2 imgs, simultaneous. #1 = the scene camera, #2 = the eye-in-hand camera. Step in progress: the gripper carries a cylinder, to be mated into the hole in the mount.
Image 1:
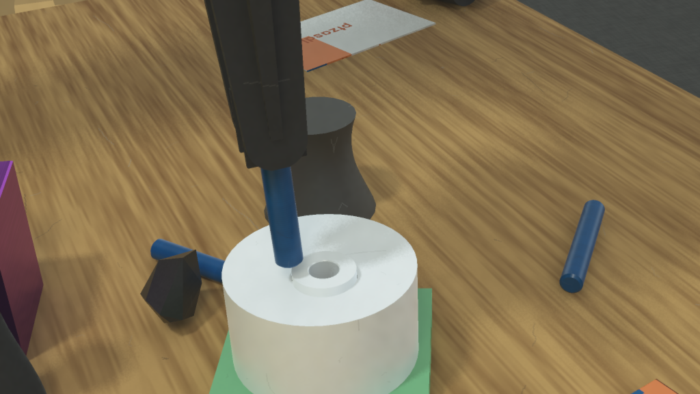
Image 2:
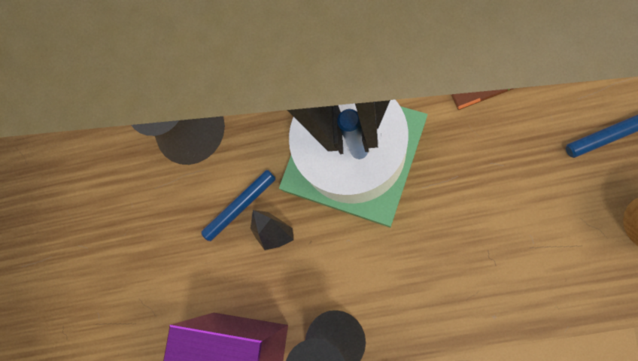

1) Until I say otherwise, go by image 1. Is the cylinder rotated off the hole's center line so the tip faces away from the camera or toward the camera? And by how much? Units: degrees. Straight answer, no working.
0°
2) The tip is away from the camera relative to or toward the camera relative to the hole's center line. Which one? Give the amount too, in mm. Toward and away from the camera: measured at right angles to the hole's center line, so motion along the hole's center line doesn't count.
Toward, 1.1 mm
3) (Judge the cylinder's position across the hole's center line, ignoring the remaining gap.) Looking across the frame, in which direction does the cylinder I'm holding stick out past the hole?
To the left.
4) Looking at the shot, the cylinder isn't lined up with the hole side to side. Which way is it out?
Left
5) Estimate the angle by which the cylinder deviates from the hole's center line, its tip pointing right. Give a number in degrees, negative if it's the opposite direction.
+3
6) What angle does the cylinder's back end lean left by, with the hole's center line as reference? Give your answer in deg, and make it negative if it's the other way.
+3
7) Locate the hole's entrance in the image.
[323, 269]
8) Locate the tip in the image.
[289, 261]
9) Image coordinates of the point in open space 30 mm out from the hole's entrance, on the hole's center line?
[316, 170]
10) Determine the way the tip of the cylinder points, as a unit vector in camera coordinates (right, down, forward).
[0.09, 0.86, 0.51]
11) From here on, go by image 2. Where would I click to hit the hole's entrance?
[360, 133]
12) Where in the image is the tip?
[359, 151]
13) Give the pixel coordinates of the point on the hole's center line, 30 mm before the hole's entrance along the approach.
[355, 110]
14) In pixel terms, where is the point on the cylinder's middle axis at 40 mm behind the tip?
[351, 126]
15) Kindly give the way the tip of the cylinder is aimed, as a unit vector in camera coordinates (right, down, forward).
[0.16, 0.14, 0.98]
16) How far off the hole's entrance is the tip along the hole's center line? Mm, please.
4.0 mm
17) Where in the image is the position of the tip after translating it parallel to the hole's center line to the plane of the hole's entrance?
[360, 153]
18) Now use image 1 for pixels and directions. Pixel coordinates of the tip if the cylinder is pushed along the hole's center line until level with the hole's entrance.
[290, 274]
